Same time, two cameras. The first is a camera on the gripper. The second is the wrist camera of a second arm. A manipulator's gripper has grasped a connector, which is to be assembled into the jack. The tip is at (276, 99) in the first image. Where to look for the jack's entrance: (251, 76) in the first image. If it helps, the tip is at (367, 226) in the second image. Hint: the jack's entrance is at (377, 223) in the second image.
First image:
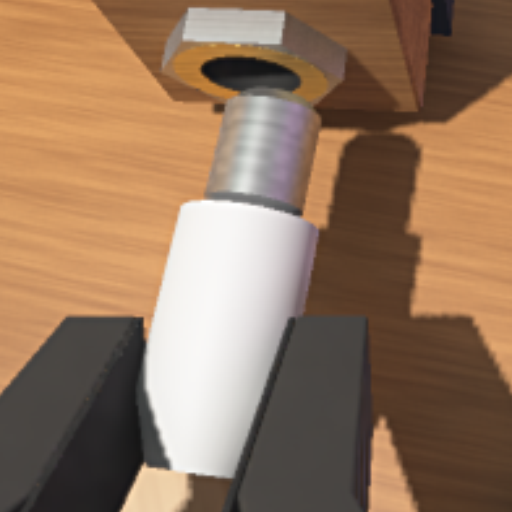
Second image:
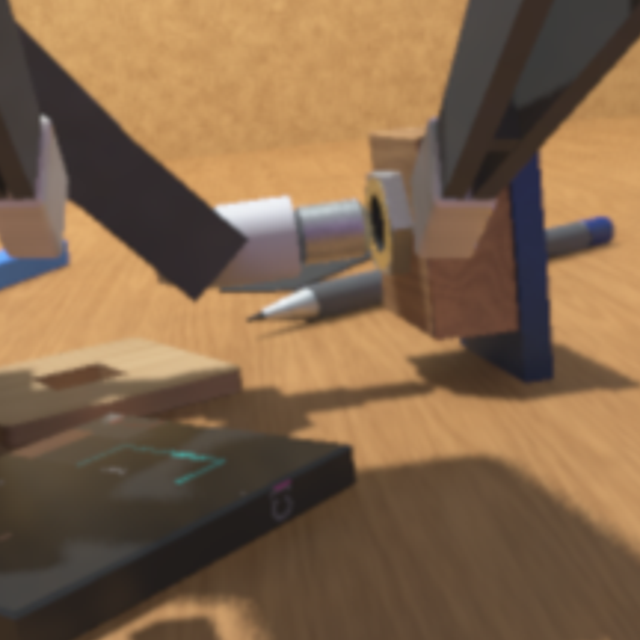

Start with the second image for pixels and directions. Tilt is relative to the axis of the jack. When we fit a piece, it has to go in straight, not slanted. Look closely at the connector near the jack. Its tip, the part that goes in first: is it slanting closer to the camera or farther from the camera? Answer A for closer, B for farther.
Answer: A
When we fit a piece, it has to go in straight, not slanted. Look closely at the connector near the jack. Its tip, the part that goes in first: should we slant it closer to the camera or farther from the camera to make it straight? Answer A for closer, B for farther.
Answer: B
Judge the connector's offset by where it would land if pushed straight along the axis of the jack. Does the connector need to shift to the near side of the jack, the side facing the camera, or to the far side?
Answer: far
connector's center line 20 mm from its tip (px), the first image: (238, 275)
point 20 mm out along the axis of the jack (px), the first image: (222, 248)
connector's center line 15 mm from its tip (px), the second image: (287, 237)
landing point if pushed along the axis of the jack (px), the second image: (382, 224)
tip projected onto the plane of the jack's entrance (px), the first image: (280, 77)
